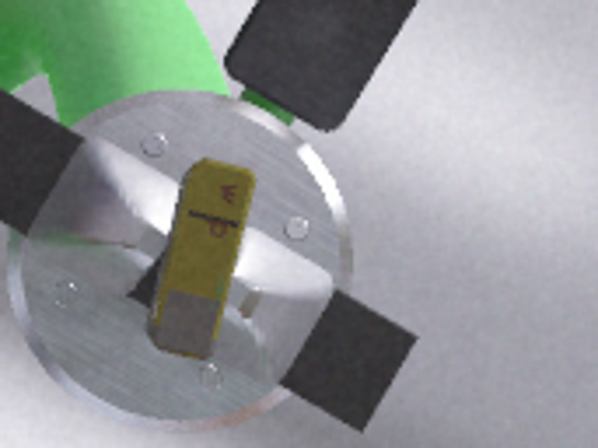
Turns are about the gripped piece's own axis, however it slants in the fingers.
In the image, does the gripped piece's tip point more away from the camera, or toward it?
Toward
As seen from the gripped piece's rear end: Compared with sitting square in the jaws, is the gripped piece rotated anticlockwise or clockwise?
Clockwise
